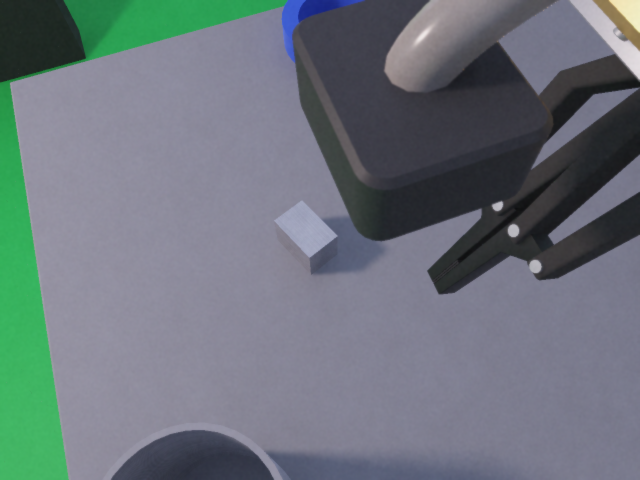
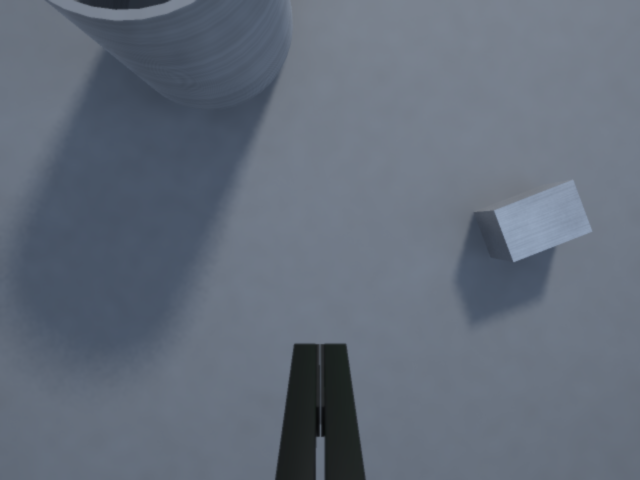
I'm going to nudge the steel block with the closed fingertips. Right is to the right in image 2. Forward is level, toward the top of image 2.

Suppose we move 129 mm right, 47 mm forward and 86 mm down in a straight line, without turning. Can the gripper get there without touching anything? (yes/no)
yes
